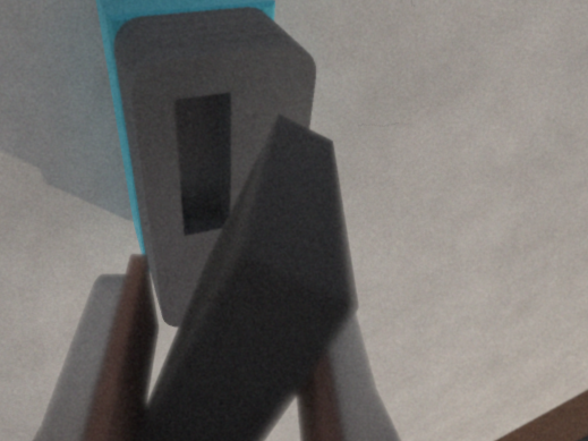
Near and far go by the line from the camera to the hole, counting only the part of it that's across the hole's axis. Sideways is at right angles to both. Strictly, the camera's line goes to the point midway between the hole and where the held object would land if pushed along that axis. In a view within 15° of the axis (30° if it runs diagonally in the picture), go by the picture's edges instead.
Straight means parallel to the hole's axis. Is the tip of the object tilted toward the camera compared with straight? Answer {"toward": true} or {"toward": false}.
{"toward": false}

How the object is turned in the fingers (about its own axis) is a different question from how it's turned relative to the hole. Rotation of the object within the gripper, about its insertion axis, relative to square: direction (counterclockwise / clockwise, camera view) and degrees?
clockwise, 25°

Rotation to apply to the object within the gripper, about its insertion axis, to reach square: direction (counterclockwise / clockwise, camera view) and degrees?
counterclockwise, 25°

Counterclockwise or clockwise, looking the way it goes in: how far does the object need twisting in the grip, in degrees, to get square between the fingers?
counterclockwise, 25 degrees

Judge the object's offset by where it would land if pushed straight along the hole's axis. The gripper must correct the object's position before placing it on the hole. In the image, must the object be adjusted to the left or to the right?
To the left

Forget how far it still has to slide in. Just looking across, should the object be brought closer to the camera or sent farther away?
farther away

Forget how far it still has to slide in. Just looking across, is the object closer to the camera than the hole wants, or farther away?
closer

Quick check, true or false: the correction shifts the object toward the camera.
False

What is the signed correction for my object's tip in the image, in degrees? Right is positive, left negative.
-17°

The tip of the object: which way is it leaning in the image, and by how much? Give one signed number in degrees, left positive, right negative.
-17°

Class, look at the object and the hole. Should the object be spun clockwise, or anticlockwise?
anticlockwise
